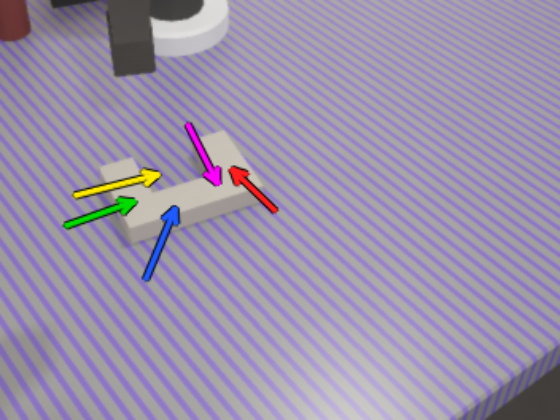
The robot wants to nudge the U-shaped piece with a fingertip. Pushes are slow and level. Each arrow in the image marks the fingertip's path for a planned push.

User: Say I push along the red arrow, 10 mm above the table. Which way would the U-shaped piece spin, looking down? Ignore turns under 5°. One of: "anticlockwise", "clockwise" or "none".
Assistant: anticlockwise
